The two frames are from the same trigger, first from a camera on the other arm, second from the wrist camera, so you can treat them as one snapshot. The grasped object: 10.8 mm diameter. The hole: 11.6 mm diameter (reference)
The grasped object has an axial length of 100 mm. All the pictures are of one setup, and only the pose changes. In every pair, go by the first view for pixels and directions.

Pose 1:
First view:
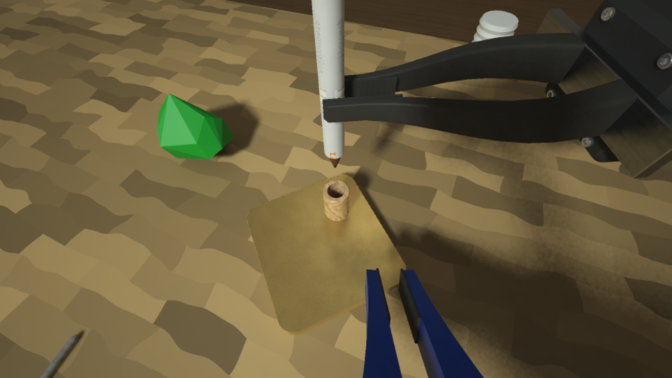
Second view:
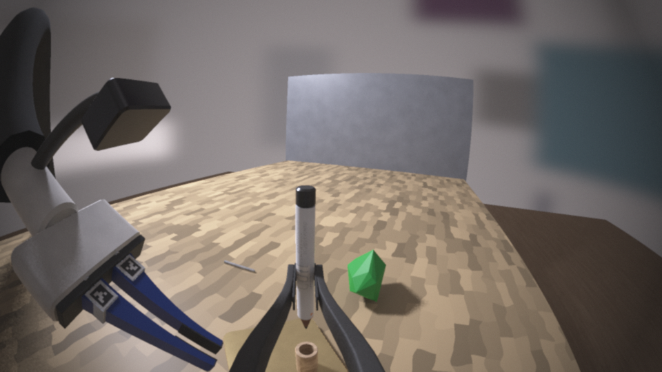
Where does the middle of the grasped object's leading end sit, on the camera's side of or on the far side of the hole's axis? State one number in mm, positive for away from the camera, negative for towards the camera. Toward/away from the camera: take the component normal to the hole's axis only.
0.0
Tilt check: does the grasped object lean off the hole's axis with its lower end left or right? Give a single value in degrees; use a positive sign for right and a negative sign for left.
0

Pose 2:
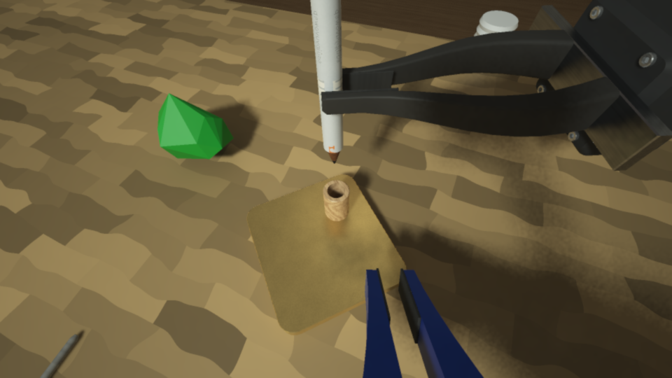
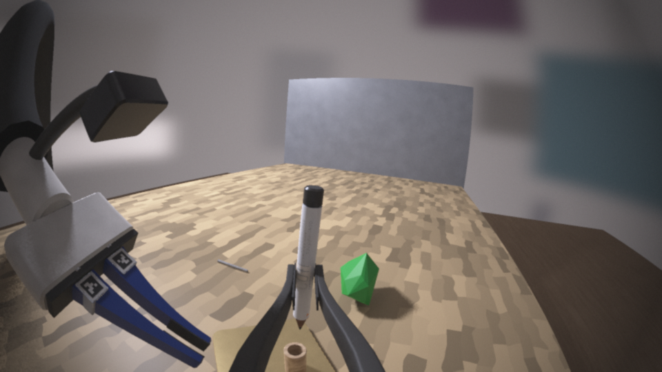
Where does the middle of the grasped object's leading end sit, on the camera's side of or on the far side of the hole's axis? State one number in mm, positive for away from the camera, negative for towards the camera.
3.5
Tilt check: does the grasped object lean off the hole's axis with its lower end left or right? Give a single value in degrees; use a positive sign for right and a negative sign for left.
0
